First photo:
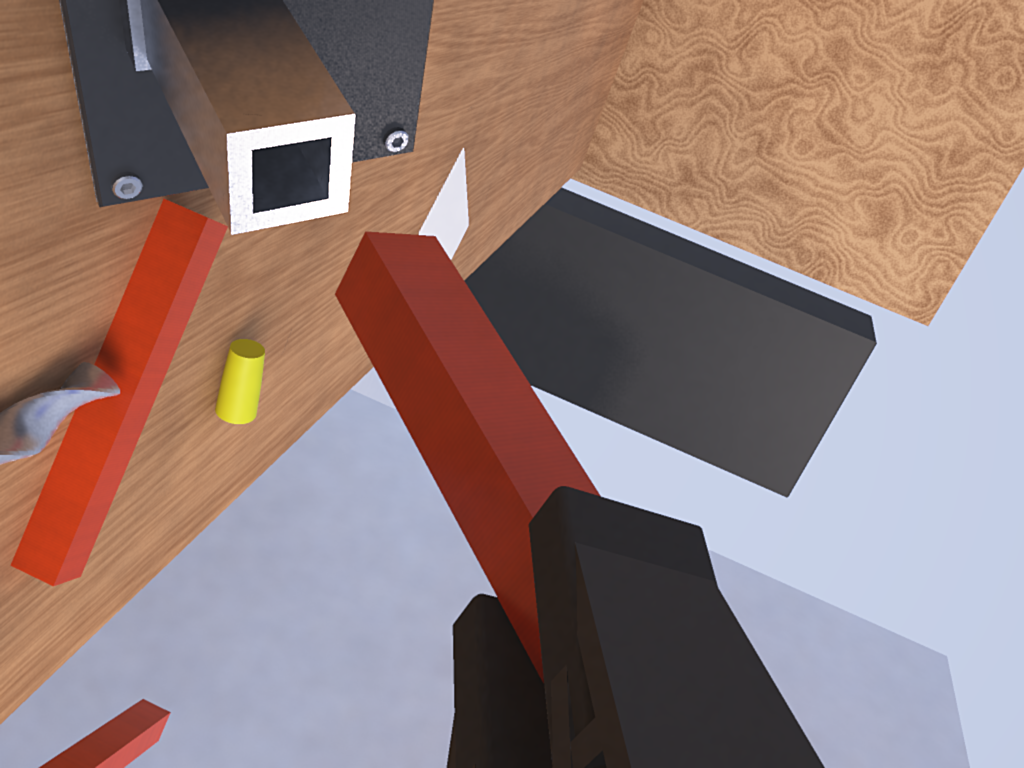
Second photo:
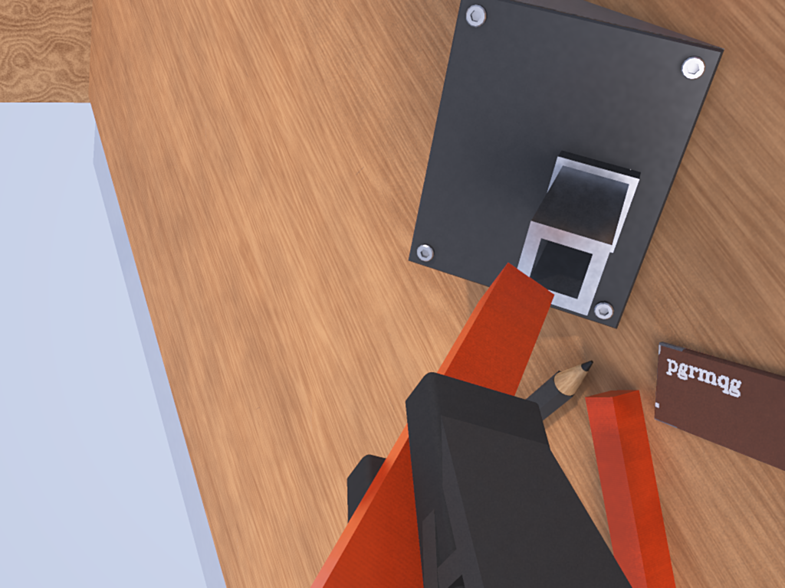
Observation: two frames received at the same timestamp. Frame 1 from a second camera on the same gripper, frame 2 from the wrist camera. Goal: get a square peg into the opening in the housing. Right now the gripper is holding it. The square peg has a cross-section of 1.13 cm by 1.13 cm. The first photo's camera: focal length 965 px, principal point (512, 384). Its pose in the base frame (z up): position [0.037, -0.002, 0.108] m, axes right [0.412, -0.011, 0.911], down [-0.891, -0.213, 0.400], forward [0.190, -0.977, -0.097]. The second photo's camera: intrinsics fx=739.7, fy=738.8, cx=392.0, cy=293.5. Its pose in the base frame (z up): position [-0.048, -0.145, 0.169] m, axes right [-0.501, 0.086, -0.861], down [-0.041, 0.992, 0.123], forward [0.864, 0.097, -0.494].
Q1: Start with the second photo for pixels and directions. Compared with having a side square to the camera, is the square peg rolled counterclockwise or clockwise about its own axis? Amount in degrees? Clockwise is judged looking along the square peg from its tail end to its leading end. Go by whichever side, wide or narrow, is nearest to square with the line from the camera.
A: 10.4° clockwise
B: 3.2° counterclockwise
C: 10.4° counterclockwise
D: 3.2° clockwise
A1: A

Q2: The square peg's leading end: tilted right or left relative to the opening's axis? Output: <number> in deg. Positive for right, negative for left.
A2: 0.0

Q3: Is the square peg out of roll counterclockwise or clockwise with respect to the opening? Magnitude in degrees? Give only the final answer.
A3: 19.1° clockwise

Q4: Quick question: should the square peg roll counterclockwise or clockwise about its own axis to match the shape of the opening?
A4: Counterclockwise

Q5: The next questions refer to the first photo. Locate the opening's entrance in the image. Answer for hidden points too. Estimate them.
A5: (291, 175)

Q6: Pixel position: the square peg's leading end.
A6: (385, 264)

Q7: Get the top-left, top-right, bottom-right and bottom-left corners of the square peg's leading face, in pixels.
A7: (365, 231), (435, 235), (403, 295), (334, 294)

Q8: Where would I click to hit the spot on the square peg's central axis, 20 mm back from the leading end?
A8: (448, 372)

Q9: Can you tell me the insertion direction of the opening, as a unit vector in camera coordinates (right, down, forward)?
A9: [-0.46, -0.74, 0.48]

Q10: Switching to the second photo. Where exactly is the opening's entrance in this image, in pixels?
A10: (559, 268)

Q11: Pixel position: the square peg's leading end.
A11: (515, 298)

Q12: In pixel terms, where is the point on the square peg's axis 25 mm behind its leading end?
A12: (485, 358)

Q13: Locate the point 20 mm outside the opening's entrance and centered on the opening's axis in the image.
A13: (543, 307)

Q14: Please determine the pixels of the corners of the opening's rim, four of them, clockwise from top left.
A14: (541, 238), (593, 253), (577, 299), (527, 283)

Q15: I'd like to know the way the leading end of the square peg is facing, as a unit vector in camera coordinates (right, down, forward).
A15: [0.35, -0.42, 0.84]

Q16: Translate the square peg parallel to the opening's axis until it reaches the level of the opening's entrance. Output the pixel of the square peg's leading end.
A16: (534, 259)

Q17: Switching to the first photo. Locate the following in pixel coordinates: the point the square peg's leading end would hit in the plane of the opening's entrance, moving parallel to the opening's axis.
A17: (330, 170)
